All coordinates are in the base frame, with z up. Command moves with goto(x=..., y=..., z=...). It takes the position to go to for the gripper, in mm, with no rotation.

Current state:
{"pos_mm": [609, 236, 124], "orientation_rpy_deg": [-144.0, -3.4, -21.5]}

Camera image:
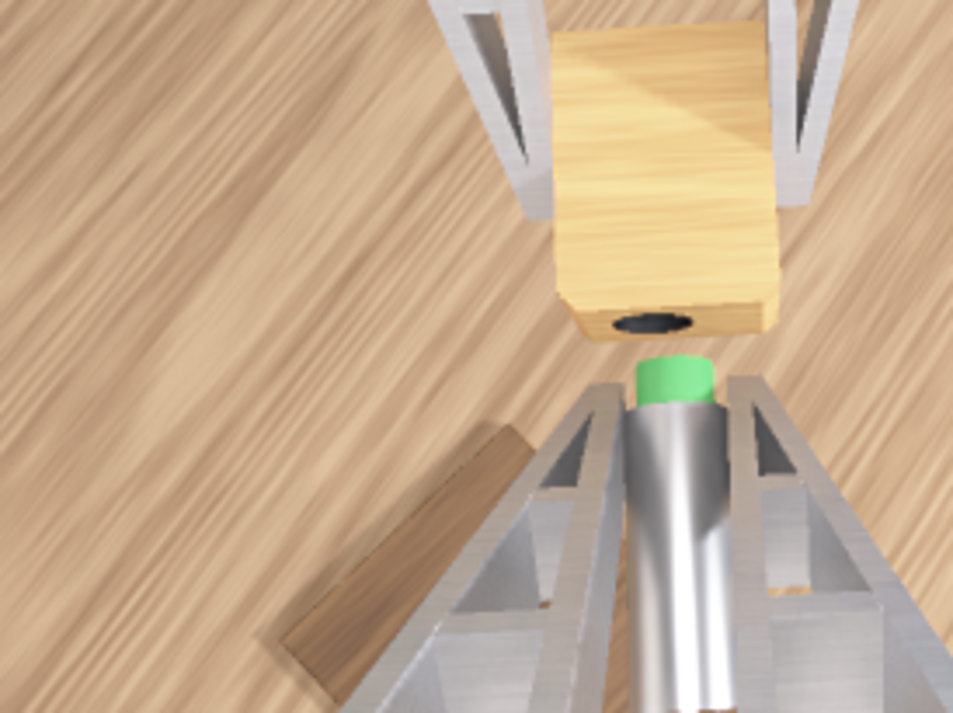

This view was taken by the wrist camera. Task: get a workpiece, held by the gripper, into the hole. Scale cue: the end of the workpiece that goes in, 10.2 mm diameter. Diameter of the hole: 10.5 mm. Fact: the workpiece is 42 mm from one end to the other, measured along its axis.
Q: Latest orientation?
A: [-144.0, -3.4, -21.5]
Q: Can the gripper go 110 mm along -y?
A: goto(x=609, y=126, z=124)
